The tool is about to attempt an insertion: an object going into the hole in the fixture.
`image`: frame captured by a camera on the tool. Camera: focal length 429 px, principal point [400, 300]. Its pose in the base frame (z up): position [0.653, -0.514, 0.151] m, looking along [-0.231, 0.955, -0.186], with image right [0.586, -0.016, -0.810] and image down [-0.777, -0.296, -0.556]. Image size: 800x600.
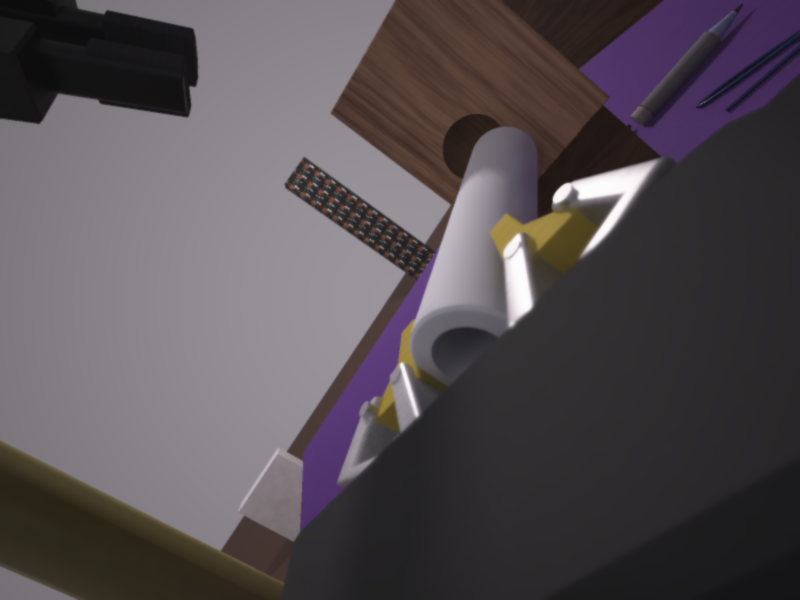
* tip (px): [503, 160]
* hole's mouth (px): [474, 148]
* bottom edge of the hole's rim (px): [472, 180]
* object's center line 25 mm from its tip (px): [500, 180]
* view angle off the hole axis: 8°
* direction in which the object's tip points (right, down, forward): [0.24, -0.60, 0.76]
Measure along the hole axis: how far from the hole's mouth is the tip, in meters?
Unclear from nearly end-on: roughly 0.0030 to 0.0270 m. A look from the side would help.
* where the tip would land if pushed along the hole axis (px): [502, 157]
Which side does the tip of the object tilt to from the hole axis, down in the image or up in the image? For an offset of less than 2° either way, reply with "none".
up
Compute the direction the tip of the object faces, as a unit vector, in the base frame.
[0.44, 0.90, 0.00]
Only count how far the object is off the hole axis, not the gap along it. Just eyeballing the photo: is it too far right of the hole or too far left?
It's too far right.
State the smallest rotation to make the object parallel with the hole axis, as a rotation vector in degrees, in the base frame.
[0, 0, 14]
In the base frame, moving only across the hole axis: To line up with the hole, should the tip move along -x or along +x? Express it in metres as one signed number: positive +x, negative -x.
-0.0046
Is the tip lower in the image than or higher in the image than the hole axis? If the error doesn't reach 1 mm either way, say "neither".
lower
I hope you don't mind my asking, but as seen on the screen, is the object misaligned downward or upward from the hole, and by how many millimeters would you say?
Downward, 4.2 mm
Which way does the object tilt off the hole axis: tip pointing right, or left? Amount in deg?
8° right
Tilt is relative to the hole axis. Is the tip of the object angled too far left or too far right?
Too far right
